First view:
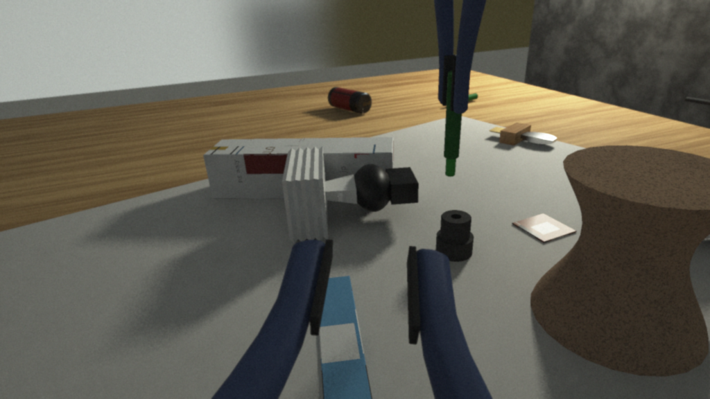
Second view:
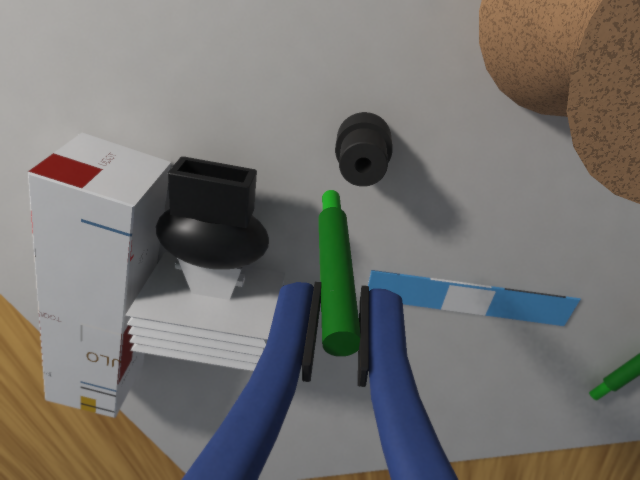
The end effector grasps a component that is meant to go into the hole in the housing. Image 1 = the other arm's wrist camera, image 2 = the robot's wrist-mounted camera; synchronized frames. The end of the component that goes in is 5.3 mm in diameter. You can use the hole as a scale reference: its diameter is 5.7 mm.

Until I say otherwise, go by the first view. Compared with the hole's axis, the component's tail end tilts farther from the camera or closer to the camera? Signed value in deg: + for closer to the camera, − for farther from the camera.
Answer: 7
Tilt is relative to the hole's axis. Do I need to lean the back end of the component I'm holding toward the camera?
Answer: No.
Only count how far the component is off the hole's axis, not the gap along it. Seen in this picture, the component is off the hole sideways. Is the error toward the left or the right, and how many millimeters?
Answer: Toward the left, 4.6 mm
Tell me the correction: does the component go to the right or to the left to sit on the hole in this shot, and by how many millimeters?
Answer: To the right, 4.6 millimeters
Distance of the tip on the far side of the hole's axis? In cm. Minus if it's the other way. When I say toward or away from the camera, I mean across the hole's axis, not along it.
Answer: 0.80
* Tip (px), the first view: (450, 174)
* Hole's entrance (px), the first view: (456, 216)
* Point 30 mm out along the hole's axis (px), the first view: (459, 164)
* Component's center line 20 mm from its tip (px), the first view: (452, 140)
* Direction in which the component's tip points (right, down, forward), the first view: [0.07, 0.83, 0.55]
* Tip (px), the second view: (330, 197)
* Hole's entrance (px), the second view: (363, 165)
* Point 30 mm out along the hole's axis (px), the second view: (362, 213)
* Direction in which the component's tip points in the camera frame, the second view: [-0.03, -0.62, 0.78]
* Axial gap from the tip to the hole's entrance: 2.09 cm
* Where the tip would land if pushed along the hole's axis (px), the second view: (335, 166)
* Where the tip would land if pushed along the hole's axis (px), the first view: (448, 209)
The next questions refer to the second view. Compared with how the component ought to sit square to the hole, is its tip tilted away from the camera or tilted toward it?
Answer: Toward it
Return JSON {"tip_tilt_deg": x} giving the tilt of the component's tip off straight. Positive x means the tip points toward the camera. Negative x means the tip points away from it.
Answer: {"tip_tilt_deg": 2}
